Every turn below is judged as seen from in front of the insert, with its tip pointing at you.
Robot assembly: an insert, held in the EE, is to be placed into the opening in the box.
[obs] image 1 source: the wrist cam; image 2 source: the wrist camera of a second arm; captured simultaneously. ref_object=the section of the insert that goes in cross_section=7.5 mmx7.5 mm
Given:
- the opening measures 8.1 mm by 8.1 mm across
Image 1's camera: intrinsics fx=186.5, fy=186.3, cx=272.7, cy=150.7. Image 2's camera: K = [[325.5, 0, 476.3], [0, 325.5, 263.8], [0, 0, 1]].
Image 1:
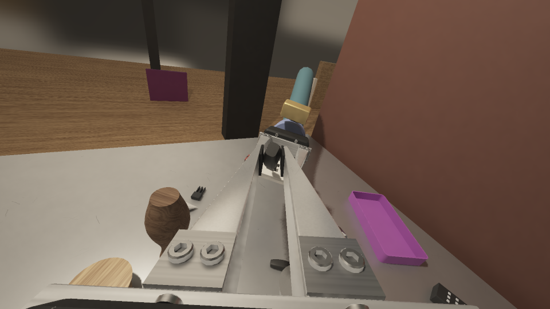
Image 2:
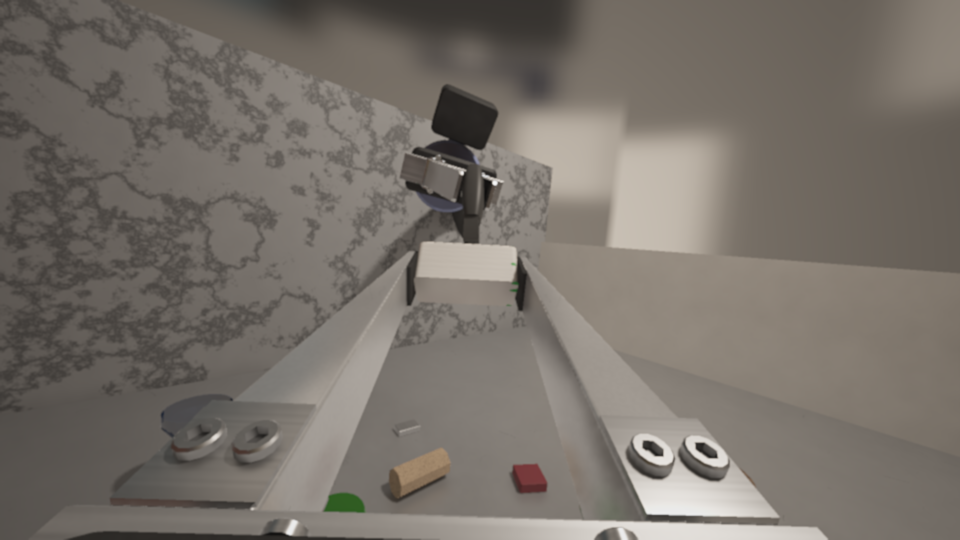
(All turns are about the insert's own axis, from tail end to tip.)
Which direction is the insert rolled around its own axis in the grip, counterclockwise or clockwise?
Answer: counterclockwise
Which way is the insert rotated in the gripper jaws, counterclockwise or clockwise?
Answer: counterclockwise
